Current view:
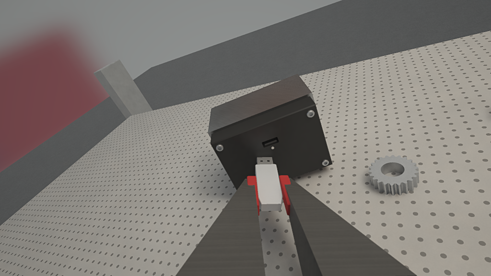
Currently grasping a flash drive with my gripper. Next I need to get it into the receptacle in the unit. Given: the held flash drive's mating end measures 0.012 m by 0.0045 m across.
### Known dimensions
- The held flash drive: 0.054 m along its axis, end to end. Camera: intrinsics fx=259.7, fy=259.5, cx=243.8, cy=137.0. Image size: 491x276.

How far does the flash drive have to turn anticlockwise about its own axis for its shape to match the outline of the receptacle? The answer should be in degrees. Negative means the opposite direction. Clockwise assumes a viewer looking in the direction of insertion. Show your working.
Across its tip, its midline runs from (256,159) to (271,159)
Matched to the receptacle, that would run from (257,161) to (271,157)
So it's rolled about 21° clockwise
=> 21
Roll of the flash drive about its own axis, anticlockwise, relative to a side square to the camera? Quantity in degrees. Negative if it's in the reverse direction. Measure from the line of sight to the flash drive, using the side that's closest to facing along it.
-8
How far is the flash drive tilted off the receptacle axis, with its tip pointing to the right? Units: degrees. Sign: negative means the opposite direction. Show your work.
Tip at (264,159)
50 mm back along its center line: (270,203)
If it were straight, that would be at (273,205)
The difference has a component of 2.5 px to the left
At about 1.59 px/mm, that's 2.5 / 1.59 = 1.6 mm
Its rear end leans asin(1.6 / 50) = 2° that way, so its tip points to the right
=> 2
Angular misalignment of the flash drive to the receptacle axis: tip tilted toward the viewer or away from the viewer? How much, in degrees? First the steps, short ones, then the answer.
If it were straight, the flash drive would be seen about 36° from end-on
It's seen about 34° from end-on
Its rear end leans 36 - 34 = 2° toward the viewer, so its tip points away from the viewer
=> 2 degrees away
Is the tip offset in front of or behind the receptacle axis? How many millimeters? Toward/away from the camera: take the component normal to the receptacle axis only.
14.2 mm behind
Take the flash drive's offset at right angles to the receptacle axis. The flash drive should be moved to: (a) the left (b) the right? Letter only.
b
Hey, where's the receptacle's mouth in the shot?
(270,142)
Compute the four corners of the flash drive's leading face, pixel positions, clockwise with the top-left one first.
(256,157), (272,156), (271,161), (256,161)
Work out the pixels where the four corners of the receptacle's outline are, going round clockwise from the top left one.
(261,142), (277,136), (279,142), (263,147)
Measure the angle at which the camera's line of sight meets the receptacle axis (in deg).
33
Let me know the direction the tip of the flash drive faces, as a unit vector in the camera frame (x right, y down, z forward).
[-0.01, -0.48, 0.88]
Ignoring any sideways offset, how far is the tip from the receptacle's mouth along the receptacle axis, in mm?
0.5 mm
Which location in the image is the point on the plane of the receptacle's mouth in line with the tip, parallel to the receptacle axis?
(264,159)
